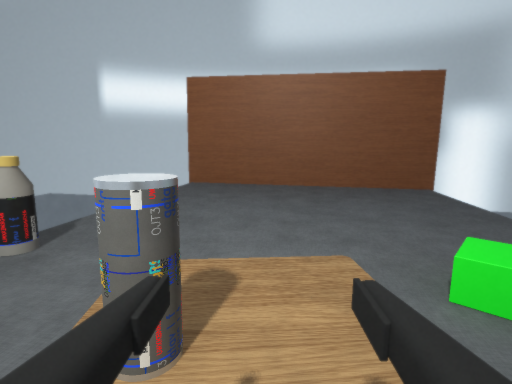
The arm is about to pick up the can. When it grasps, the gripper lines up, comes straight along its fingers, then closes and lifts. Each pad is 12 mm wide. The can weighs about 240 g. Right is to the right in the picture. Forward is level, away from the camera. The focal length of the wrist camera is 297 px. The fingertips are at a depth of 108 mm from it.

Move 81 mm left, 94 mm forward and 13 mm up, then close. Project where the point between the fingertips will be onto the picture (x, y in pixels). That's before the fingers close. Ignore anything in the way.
(138, 203)

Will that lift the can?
Yes.

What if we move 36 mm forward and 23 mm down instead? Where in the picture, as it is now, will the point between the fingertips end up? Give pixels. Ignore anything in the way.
(258, 298)

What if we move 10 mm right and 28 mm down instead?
(284, 361)

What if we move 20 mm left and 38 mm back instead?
(177, 368)

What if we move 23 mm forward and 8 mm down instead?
(259, 282)
